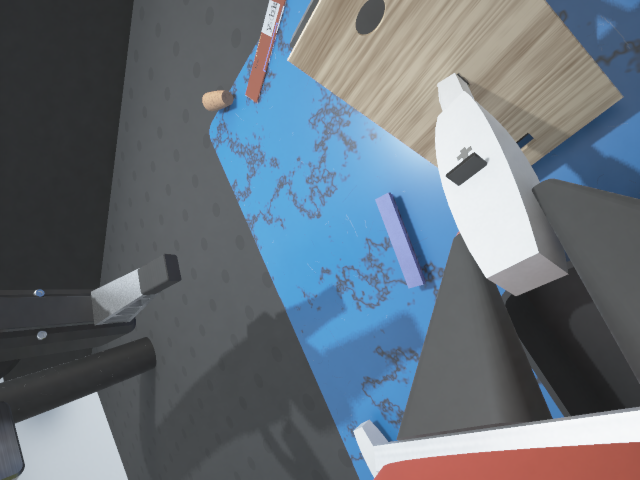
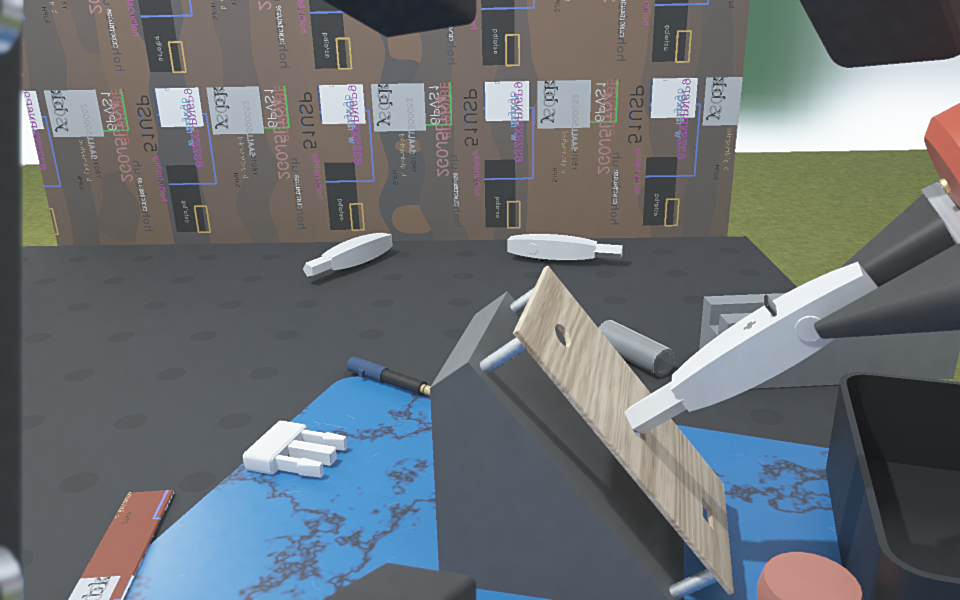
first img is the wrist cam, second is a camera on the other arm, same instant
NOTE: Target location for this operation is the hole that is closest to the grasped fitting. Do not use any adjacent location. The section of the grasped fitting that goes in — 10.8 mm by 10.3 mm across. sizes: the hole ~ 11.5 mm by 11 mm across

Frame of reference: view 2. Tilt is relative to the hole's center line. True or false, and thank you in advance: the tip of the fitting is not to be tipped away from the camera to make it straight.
True
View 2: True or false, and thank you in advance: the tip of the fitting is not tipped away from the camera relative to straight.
False
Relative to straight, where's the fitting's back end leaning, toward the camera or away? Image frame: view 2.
It's leaning toward the camera.
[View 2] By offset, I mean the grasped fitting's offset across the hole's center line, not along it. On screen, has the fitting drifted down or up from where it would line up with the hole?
Up
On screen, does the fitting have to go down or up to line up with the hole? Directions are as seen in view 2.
Down
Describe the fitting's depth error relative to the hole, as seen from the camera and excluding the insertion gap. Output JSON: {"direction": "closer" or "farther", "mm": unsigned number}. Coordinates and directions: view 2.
{"direction": "closer", "mm": 1.0}
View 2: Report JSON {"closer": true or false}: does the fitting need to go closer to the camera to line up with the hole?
{"closer": false}
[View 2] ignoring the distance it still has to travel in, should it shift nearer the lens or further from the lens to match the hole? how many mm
further from the lens, 1.0 mm
